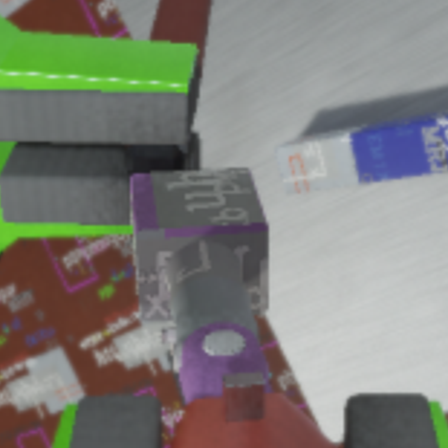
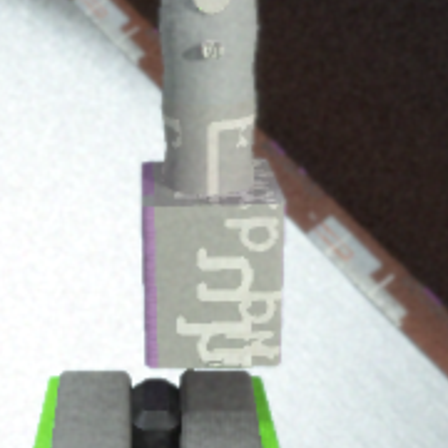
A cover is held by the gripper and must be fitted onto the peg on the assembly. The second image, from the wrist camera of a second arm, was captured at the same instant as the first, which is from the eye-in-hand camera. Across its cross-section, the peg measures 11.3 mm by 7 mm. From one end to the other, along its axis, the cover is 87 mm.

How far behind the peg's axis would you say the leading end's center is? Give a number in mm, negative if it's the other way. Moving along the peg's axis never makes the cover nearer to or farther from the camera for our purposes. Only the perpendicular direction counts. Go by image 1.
+6.2
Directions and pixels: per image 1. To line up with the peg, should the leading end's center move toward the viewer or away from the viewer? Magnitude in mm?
6.2 mm toward
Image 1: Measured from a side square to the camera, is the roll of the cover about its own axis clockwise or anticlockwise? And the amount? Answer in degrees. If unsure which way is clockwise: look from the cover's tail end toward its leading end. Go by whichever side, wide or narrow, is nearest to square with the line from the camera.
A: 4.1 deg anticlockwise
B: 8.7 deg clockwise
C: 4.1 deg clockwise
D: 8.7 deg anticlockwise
B
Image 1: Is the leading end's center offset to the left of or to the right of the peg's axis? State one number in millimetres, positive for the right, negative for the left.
+8.6
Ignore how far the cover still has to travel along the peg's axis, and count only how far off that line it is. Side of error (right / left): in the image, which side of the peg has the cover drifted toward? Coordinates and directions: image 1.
Right
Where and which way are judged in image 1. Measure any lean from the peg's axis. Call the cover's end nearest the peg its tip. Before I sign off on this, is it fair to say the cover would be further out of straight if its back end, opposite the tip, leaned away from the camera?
No
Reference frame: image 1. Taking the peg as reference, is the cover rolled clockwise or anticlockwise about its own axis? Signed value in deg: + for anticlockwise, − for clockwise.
0.0
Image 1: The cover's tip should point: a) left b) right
b
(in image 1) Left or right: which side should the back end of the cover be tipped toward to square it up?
Left
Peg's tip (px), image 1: (153,165)
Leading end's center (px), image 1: (191,213)
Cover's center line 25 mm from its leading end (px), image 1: (205,280)
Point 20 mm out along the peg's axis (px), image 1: (143,215)
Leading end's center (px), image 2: (208,334)
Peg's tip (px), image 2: (155,394)
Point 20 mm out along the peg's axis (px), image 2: (156,269)
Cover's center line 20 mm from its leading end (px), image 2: (208,200)
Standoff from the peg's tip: 5.1 mm
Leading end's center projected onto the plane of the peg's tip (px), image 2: (207,363)
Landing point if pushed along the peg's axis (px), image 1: (193,201)
